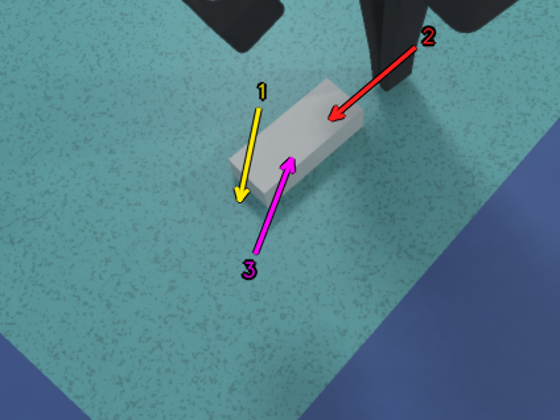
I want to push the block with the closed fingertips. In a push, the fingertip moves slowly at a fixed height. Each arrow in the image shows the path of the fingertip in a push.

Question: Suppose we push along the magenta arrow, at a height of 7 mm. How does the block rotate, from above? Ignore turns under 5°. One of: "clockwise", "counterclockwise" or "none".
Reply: clockwise
